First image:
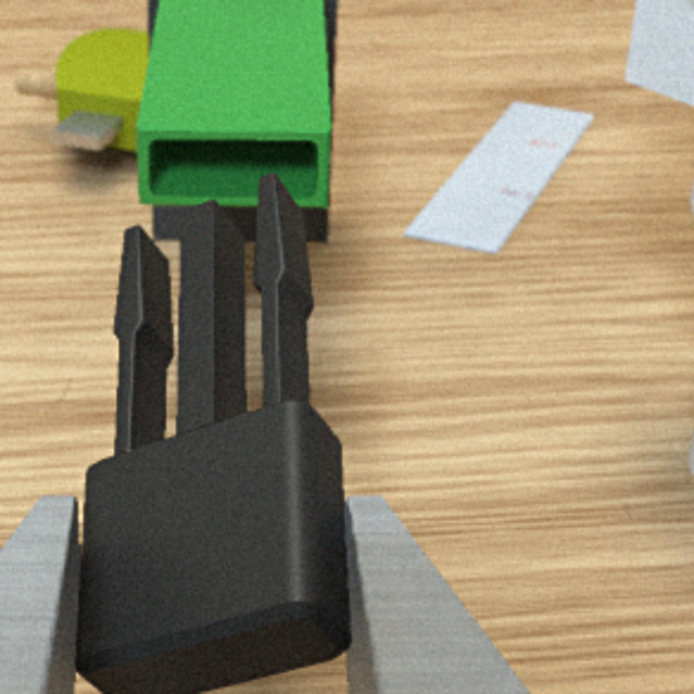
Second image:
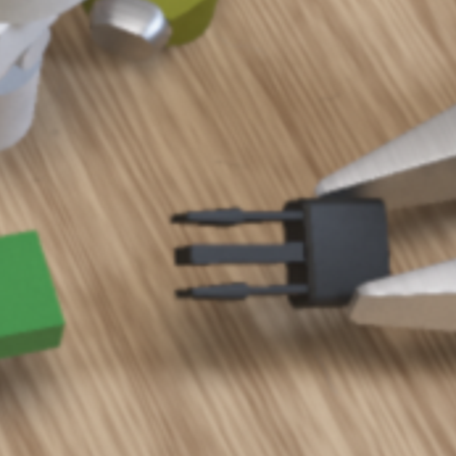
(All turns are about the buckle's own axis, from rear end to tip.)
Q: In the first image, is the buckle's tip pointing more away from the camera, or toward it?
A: away
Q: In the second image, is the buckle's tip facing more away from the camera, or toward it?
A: toward
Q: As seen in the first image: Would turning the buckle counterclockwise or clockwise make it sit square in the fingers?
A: clockwise
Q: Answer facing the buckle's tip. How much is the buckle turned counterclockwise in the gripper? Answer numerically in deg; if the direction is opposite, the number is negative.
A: -28.2
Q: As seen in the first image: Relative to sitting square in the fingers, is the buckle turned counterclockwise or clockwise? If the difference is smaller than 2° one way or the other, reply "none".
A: counterclockwise
